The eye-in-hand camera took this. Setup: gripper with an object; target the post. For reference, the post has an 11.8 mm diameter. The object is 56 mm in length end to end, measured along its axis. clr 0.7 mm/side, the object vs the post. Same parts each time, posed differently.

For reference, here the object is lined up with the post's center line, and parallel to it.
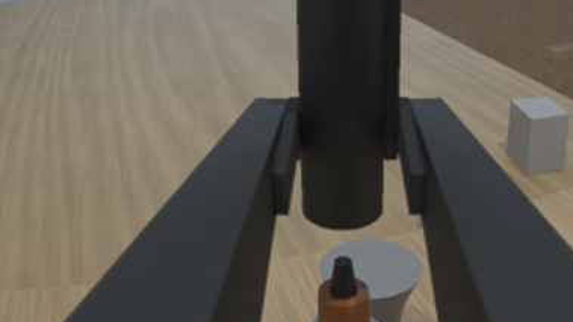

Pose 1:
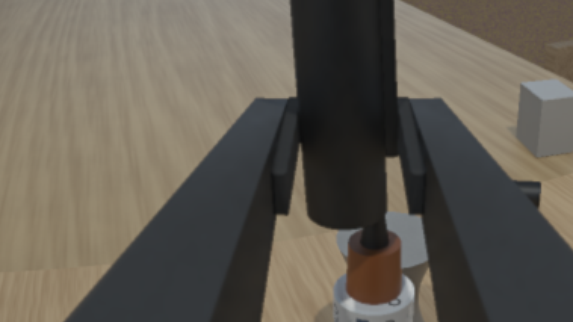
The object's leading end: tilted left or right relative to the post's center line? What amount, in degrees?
3.0 degrees right
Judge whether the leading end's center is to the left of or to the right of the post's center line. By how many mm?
5 mm left
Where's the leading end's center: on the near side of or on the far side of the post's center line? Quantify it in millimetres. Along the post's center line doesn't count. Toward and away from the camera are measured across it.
2 mm to the near side
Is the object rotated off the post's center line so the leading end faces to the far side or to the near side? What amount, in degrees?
1.6 degrees to the near side
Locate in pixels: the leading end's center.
(347, 210)
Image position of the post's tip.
(375, 208)

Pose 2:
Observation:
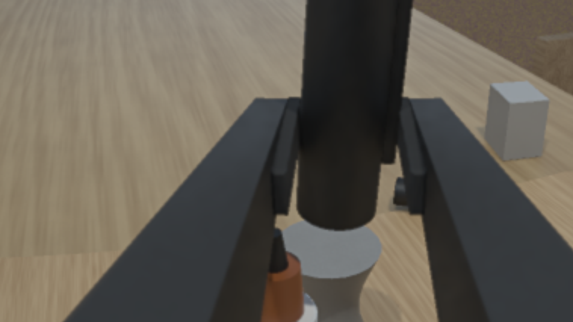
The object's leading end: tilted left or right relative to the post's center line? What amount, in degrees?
2.4 degrees left
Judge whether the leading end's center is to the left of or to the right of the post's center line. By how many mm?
12 mm right
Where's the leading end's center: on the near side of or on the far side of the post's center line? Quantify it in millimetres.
4 mm to the far side
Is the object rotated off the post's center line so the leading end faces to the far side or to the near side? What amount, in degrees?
2.3 degrees to the far side
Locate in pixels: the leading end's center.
(336, 208)
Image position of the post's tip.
(272, 232)

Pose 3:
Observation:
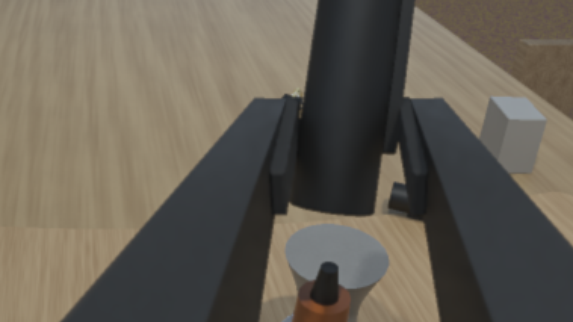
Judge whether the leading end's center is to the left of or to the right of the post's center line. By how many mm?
2 mm left
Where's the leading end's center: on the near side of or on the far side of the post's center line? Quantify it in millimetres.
1 mm to the near side
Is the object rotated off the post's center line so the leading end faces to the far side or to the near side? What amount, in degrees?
27.6 degrees to the near side
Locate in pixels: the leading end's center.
(331, 209)
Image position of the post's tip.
(329, 267)

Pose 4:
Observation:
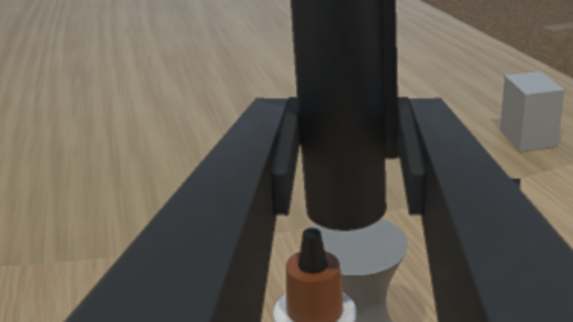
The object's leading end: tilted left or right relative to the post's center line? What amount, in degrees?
2.3 degrees right
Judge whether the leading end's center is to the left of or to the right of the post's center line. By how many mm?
7 mm right
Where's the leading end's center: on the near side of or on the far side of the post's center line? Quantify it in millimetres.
4 mm to the far side
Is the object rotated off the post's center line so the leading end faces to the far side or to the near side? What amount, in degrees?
0.3 degrees to the near side
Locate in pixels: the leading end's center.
(346, 209)
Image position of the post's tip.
(311, 232)

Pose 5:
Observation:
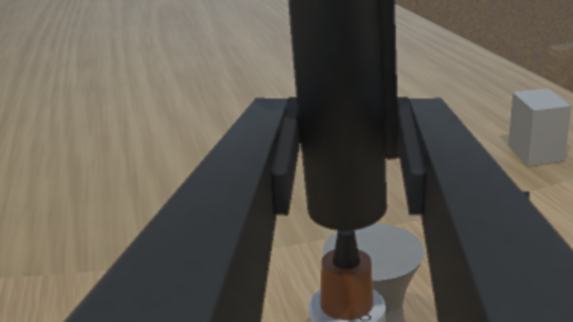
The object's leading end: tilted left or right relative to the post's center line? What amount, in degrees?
3.0 degrees right
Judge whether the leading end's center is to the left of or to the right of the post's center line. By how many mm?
0 mm
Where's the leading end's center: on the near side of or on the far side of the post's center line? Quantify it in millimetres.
4 mm to the near side
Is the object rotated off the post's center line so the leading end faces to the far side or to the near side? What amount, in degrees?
4.0 degrees to the far side
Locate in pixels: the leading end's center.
(347, 208)
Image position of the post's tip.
(346, 230)

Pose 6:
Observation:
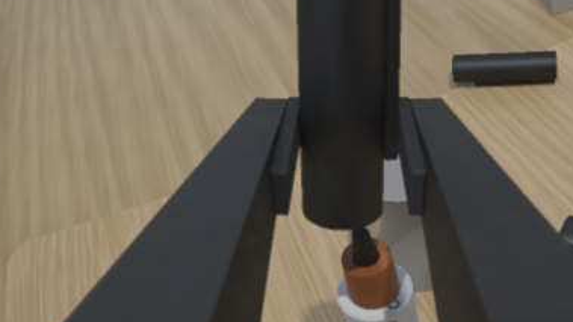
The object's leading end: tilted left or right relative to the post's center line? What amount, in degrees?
11.6 degrees left
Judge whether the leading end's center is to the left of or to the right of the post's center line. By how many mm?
2 mm left
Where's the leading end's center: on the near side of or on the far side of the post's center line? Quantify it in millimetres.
1 mm to the far side
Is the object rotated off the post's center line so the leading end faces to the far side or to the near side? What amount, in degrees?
15.0 degrees to the near side
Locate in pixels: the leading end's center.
(342, 210)
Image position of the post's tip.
(360, 232)

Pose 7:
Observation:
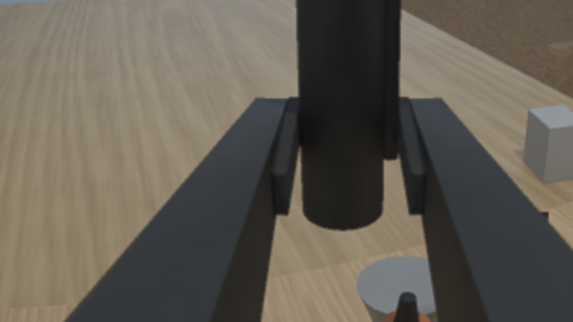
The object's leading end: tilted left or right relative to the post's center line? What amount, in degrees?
0.2 degrees right
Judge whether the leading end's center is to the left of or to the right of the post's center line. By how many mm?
13 mm left
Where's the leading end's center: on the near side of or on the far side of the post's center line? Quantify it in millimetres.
1 mm to the near side
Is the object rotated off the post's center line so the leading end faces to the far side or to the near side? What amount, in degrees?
0.1 degrees to the near side
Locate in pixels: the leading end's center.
(342, 209)
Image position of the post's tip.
(407, 296)
